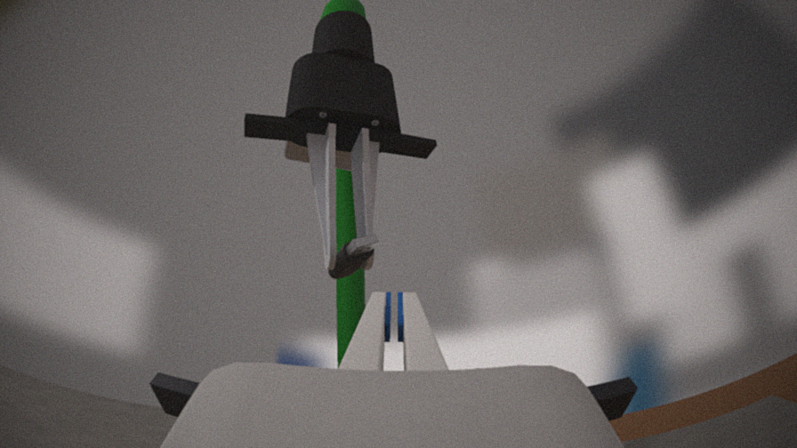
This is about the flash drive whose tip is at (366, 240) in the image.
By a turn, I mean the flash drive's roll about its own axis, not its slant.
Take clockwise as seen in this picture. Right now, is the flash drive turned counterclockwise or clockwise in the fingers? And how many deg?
Counterclockwise, 17.6°
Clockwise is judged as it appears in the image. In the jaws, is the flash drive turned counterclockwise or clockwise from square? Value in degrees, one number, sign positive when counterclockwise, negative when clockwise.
17.6
